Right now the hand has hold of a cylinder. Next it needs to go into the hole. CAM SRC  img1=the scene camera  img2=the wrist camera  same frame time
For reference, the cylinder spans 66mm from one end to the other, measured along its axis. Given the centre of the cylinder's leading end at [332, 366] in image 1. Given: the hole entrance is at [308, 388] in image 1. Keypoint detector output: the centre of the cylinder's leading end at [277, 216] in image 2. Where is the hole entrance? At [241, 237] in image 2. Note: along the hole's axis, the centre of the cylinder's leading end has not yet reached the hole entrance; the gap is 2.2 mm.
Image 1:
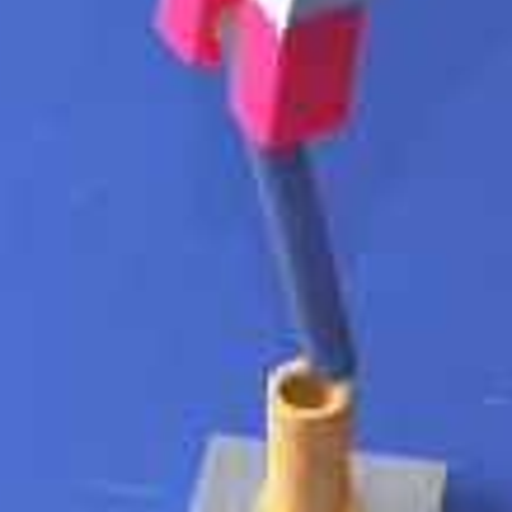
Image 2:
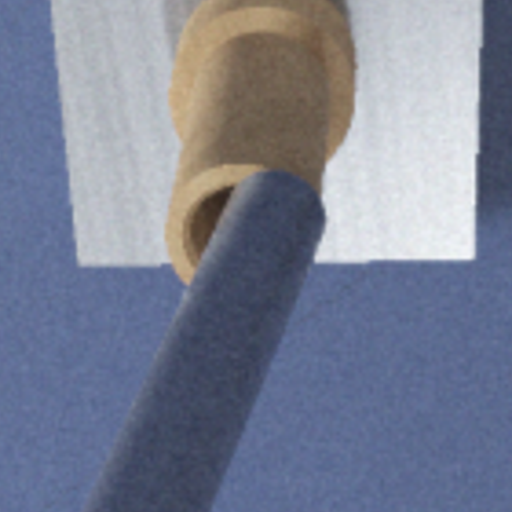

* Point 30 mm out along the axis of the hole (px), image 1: [308, 233]
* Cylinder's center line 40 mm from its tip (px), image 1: [281, 164]
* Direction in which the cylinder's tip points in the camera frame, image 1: [0.18, 0.69, 0.71]
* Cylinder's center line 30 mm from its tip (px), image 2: [172, 452]
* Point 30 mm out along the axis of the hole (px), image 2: [209, 453]
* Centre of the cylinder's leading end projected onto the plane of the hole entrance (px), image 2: [279, 202]
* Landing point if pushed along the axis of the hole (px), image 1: [332, 377]
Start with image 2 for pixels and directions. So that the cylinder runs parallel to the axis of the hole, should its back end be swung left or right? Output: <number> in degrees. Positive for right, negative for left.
+9.3
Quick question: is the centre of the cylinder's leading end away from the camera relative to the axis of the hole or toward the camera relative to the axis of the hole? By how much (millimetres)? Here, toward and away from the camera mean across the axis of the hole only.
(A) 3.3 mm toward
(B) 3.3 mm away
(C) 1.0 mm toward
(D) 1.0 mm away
A
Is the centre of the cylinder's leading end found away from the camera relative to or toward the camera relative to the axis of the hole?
Toward
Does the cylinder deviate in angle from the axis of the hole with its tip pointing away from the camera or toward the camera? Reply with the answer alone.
Toward
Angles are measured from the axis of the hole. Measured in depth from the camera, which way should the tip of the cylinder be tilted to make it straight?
Away from the camera
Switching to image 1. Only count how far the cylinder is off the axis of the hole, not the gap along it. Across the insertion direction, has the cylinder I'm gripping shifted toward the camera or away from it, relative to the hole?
It has shifted away from the camera.
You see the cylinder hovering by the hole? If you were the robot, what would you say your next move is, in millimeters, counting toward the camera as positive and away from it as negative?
+2.3 mm
